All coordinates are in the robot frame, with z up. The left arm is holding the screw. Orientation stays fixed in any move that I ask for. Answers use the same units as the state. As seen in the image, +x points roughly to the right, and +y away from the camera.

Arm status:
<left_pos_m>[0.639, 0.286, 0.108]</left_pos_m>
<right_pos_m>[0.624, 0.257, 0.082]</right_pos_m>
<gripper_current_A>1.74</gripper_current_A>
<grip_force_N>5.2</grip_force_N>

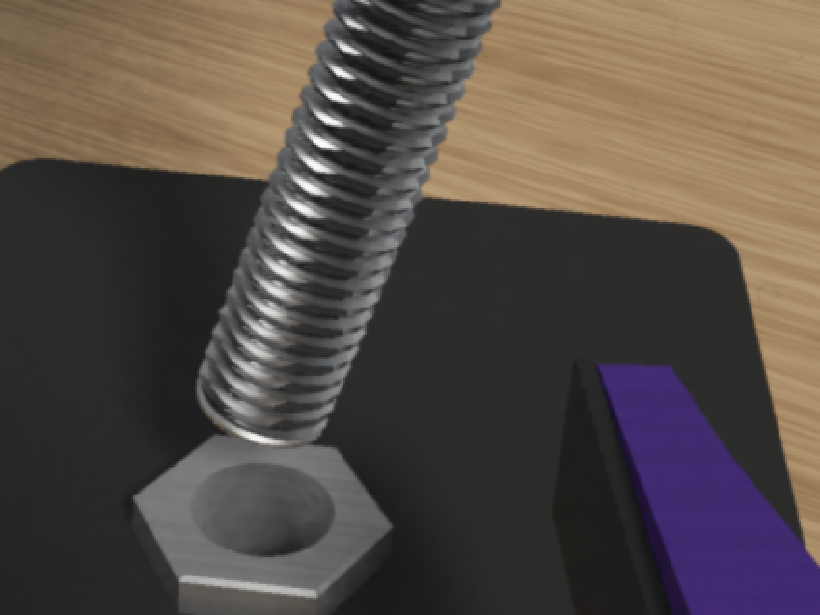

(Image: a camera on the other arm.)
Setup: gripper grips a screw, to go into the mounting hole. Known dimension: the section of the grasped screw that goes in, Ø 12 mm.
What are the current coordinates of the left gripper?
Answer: [0.639, 0.286, 0.108]

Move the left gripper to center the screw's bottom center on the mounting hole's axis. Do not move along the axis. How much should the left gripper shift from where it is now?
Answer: [0.001, -0.002, 0.000]

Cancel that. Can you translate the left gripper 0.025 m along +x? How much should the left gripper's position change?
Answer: [0.025, 0.000, 0.000]
